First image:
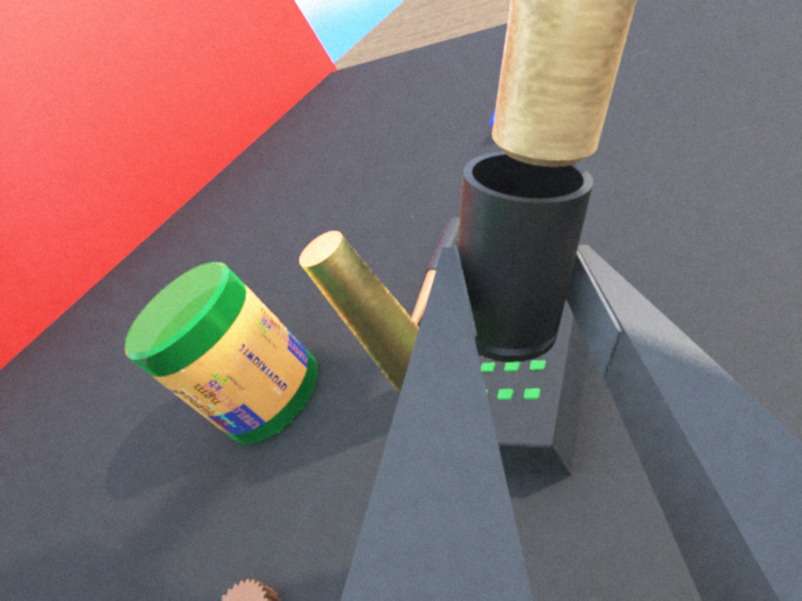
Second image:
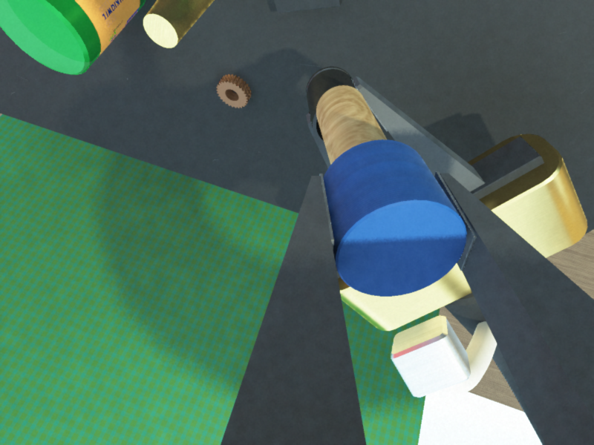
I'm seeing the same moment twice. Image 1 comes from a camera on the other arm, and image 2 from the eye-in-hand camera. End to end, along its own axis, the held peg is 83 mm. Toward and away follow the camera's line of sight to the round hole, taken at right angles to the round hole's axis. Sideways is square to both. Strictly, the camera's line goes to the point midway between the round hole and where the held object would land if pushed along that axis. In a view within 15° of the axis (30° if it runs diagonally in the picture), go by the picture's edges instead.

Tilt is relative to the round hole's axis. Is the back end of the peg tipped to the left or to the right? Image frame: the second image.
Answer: right
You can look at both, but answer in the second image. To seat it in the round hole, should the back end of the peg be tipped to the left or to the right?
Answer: left
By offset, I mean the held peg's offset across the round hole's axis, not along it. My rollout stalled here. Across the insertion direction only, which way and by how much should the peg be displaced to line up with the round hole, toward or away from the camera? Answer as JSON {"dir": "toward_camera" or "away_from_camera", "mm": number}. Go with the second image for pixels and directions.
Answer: {"dir": "away_from_camera", "mm": 8}
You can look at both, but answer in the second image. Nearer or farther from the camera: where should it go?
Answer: farther
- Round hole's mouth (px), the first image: (527, 174)
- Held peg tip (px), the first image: (541, 150)
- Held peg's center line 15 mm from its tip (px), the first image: (558, 66)
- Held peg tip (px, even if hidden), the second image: (339, 108)
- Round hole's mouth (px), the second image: (340, 124)
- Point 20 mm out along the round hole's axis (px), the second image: (348, 148)
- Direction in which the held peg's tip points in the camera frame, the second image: [-0.09, -0.63, 0.77]
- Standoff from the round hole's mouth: 2 mm
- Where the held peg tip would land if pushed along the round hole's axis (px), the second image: (339, 105)
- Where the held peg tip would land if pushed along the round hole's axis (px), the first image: (540, 159)
